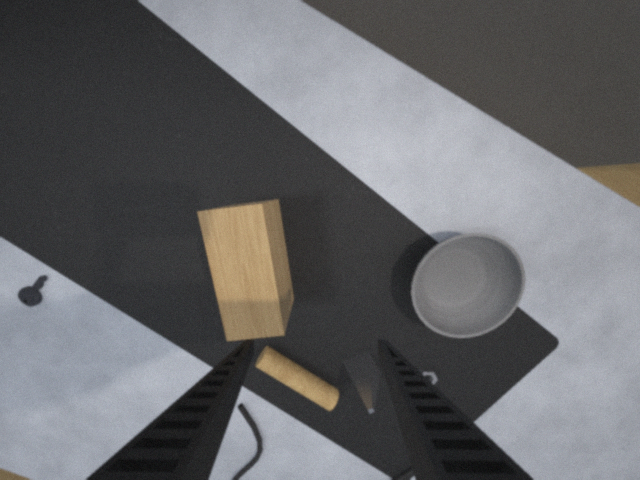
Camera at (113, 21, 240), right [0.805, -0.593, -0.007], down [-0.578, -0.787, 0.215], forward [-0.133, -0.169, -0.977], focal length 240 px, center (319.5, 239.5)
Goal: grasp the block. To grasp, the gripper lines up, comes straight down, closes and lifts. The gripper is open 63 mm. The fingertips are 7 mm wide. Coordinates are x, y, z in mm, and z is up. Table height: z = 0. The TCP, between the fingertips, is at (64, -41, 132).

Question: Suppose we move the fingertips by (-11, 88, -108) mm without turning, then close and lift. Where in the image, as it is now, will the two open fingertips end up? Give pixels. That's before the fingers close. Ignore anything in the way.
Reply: (214, 204) and (285, 204)

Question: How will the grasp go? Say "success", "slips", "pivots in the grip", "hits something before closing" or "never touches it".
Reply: success

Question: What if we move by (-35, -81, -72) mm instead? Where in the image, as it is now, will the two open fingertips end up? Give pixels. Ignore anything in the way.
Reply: (304, 378) and (376, 378)

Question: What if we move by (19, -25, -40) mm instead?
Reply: (315, 319) and (407, 319)

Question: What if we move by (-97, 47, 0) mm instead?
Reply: (57, 377) and (175, 378)

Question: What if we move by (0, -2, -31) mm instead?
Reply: (269, 316) and (368, 316)
